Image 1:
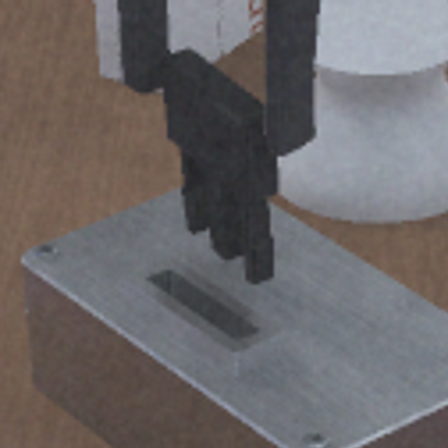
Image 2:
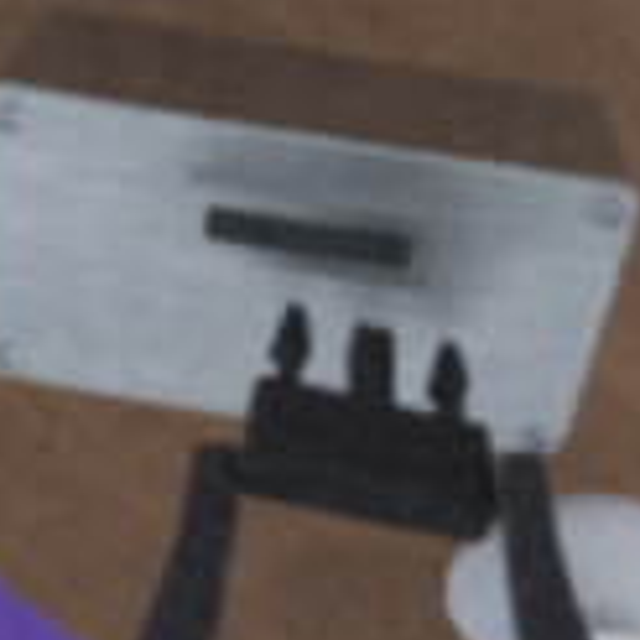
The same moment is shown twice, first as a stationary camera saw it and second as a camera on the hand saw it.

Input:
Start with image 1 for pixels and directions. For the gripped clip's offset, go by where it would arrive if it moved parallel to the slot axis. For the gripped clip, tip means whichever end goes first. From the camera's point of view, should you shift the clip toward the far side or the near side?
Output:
The near side

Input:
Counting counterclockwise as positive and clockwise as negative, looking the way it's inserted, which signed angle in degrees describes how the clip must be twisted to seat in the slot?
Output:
7°

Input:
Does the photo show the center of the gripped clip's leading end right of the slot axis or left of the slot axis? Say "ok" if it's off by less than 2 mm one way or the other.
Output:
Right

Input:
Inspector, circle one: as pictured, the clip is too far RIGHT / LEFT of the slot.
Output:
Right

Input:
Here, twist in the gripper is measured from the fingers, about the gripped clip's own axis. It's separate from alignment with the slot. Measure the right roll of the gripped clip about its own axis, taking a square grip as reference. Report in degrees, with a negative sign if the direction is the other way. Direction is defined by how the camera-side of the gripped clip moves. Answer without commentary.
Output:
-15

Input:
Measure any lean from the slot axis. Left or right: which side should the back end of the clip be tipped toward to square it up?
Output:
Right
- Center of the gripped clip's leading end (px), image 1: [230, 252]
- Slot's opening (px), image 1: [202, 304]
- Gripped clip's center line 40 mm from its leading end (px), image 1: [216, 91]
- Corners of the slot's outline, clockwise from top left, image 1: [145, 278], [169, 268], [261, 330], [237, 341]
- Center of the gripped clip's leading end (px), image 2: [369, 337]
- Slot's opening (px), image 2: [308, 238]
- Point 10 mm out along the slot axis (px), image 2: [304, 273]
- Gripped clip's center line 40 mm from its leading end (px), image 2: [369, 495]
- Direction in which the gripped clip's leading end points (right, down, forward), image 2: [-0.03, -0.35, 0.94]
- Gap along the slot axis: 0.3 mm
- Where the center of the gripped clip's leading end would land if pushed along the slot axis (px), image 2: [369, 336]
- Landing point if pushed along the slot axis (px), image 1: [230, 253]
